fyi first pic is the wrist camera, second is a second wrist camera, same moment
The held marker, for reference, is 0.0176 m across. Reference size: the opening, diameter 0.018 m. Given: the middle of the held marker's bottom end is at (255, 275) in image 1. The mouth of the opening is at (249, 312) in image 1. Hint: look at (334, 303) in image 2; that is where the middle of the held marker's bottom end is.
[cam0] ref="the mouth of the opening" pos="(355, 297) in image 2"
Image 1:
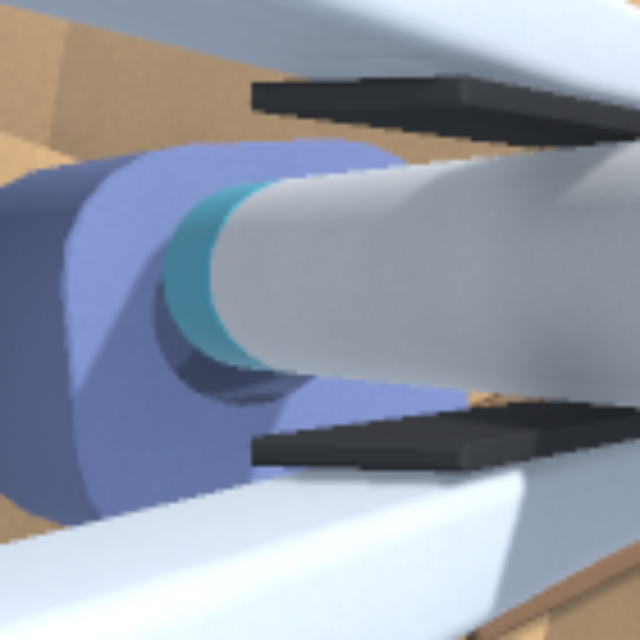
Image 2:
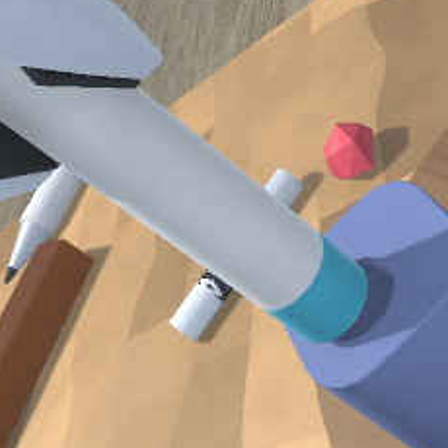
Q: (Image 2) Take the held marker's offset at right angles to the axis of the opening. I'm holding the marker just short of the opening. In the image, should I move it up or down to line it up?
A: up
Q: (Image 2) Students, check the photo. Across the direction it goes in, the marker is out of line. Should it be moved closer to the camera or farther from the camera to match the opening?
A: Closer
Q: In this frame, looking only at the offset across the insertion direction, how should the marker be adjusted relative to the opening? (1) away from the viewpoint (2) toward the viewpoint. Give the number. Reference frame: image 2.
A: 2
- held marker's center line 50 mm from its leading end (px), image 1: (491, 274)
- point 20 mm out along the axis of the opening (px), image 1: (329, 315)
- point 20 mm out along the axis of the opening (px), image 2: (287, 244)
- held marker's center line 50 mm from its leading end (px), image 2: (143, 158)
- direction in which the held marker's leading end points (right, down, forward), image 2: [0.70, 0.59, 0.41]
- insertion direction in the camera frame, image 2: [0.70, 0.59, 0.40]
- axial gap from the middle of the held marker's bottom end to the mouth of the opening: 3 mm
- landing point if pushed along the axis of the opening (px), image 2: (343, 310)
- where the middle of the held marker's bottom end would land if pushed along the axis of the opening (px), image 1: (244, 275)
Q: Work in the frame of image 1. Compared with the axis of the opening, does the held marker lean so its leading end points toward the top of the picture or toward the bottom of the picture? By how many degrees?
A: 0°
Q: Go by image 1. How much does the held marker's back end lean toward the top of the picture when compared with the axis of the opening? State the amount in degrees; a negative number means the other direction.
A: 0
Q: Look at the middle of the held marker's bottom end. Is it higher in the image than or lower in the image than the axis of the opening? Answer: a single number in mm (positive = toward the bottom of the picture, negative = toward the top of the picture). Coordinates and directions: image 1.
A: -3
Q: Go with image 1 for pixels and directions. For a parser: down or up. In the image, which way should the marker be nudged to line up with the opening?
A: down
